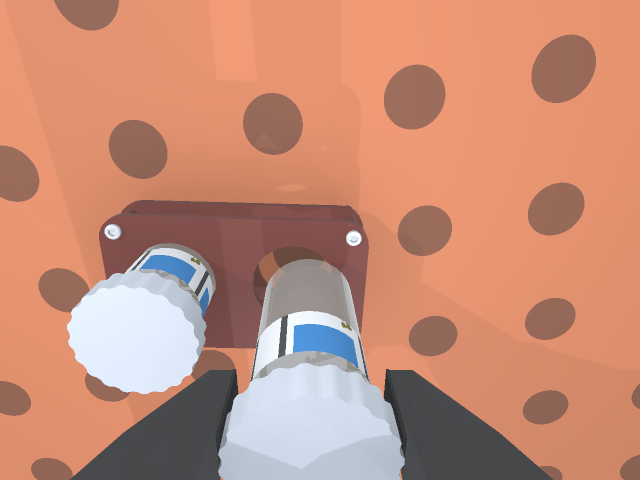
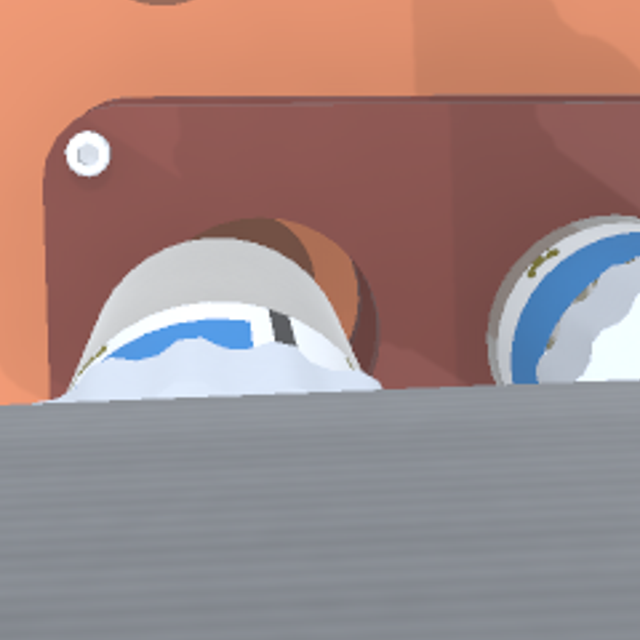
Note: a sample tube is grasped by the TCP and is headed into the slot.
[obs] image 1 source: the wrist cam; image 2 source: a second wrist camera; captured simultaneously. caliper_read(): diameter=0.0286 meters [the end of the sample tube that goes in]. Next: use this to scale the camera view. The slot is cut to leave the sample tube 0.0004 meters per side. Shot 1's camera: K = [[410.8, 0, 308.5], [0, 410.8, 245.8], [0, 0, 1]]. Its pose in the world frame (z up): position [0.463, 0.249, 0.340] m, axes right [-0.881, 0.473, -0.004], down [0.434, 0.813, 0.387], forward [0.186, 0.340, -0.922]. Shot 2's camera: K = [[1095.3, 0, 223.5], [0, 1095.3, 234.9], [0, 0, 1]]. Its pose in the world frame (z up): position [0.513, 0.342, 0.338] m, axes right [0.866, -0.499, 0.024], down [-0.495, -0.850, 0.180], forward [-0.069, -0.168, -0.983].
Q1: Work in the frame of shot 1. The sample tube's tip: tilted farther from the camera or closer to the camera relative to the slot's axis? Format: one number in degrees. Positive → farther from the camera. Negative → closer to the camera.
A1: -1
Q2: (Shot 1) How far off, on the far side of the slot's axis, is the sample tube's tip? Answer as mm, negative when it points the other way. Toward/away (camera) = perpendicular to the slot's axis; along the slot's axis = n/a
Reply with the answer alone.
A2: 0
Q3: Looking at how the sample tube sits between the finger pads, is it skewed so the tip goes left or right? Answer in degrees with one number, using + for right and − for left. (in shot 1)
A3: -1
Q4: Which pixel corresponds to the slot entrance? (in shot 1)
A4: (293,284)
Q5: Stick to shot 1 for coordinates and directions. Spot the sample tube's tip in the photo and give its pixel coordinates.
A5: (308,296)
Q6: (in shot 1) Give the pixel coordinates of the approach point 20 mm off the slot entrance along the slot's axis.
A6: (291,315)
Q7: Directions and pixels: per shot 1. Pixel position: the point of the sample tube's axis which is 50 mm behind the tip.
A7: (310,409)
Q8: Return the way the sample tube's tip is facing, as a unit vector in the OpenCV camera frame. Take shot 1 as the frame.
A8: [-0.01, -0.40, 0.92]
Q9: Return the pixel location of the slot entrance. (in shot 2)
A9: (259,337)
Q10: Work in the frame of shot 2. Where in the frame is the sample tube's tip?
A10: (217,360)
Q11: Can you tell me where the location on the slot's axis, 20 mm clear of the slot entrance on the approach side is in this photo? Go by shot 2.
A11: (269,390)
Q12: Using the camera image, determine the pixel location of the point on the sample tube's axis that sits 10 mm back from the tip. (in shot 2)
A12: (218,387)
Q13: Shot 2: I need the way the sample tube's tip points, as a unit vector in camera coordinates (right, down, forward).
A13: [-0.01, -0.17, 0.99]
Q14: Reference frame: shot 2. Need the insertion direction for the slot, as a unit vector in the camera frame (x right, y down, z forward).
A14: [-0.02, -0.18, 0.98]
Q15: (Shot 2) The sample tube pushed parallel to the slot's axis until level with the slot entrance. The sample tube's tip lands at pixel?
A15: (216,340)
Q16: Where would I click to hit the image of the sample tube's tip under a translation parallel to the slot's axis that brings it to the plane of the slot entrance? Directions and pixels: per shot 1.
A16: (308,284)
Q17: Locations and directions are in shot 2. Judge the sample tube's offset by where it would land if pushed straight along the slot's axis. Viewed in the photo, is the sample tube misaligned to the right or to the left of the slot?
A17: Left
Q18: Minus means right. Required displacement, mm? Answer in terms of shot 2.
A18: -5 mm
